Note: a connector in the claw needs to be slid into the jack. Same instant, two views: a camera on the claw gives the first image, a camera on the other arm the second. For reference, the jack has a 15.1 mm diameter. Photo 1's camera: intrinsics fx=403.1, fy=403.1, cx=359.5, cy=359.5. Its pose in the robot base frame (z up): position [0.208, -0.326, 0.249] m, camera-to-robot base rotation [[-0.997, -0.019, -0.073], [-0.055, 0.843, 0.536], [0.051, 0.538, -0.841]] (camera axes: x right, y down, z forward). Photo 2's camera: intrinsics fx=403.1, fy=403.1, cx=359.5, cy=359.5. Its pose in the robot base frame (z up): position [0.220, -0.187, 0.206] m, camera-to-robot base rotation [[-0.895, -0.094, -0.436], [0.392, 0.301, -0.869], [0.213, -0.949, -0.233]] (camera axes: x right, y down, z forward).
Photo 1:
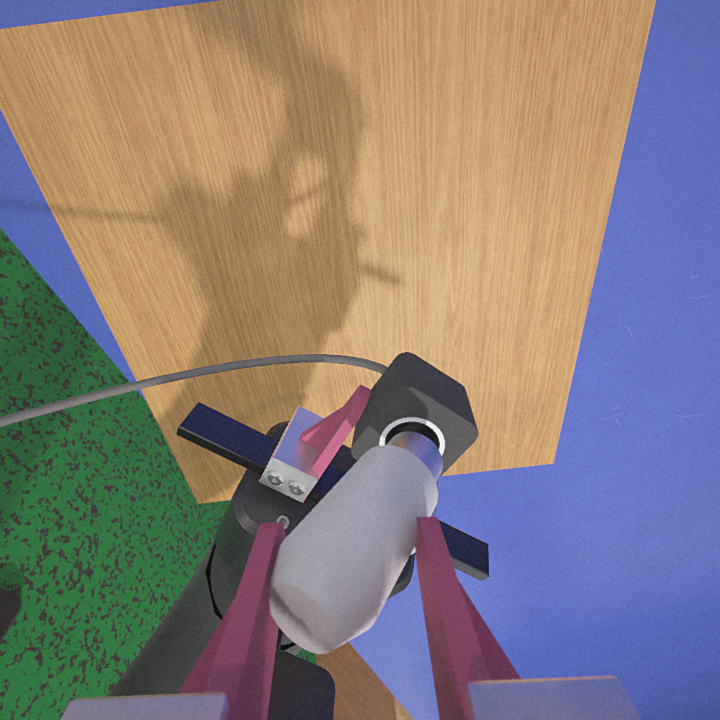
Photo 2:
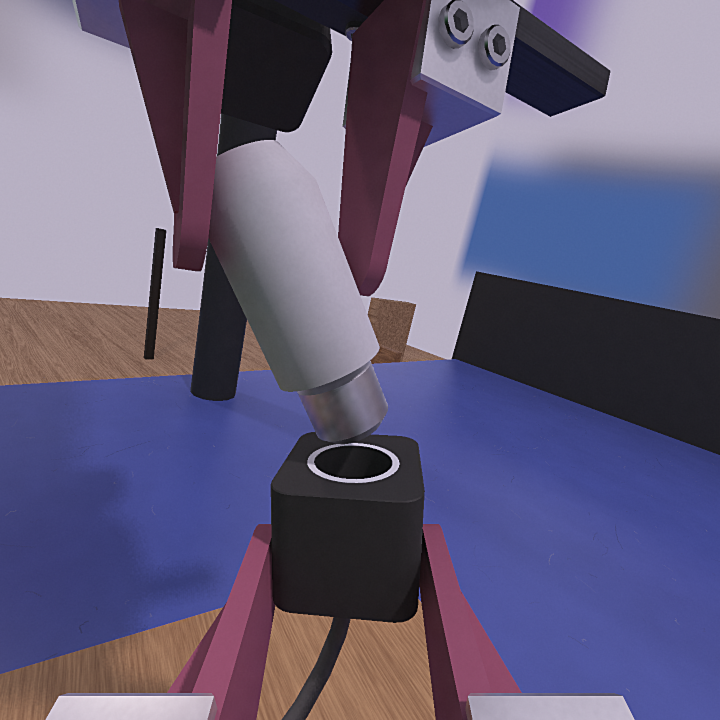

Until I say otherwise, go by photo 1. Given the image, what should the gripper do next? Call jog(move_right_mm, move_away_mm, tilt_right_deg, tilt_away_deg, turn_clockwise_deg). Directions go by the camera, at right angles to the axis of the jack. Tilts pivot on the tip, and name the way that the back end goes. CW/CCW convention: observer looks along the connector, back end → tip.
jog(-1.4, 1.5, 22, 7, 0)
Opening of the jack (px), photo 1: (411, 444)
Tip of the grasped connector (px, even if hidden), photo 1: (417, 453)
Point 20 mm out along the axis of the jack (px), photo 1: (414, 497)
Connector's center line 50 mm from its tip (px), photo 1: (303, 613)
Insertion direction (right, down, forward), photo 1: [0.09, -0.42, 0.90]
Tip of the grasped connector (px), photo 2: (356, 428)
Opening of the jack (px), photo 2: (353, 460)
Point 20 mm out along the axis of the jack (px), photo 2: (355, 358)
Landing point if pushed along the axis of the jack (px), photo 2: (355, 456)
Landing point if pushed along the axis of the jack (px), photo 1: (416, 440)
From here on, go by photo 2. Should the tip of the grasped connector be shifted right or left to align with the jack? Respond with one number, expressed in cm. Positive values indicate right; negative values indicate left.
-0.04
